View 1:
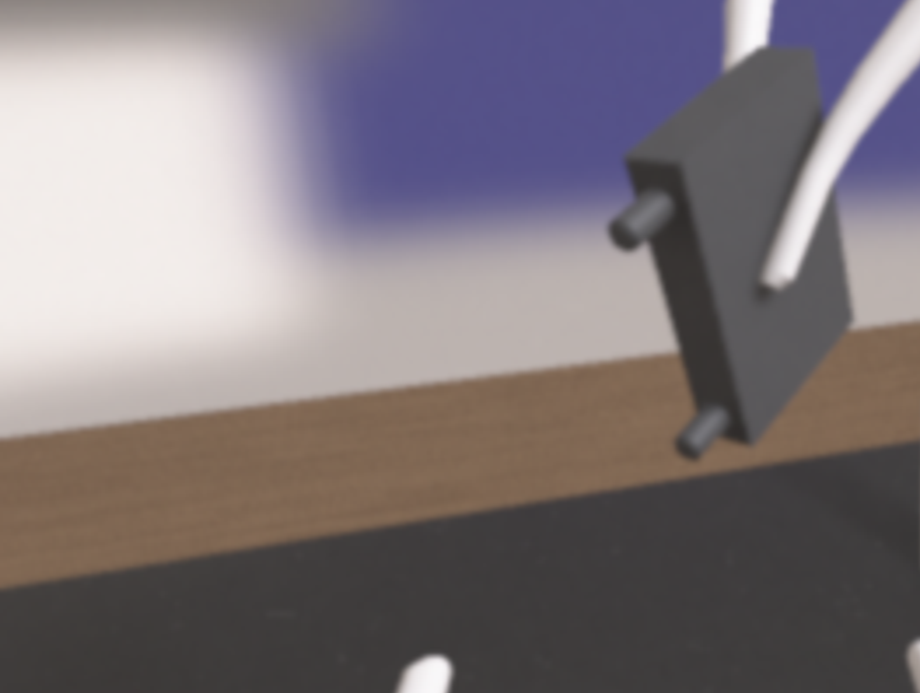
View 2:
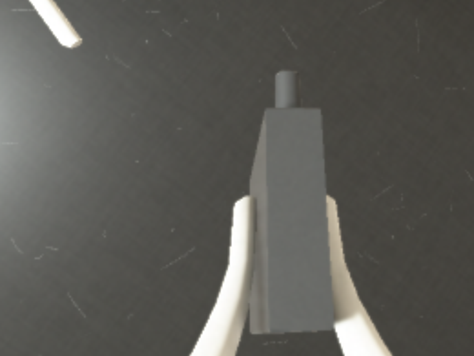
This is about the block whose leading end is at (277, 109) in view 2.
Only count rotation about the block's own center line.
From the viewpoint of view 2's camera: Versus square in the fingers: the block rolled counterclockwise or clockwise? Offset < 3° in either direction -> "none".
clockwise
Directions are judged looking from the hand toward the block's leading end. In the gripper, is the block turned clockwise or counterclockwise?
clockwise
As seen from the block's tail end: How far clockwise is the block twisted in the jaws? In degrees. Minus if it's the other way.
6.9
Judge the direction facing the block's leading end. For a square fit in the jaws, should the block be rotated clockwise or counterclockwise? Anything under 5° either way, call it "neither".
clockwise
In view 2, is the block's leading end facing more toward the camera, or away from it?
away
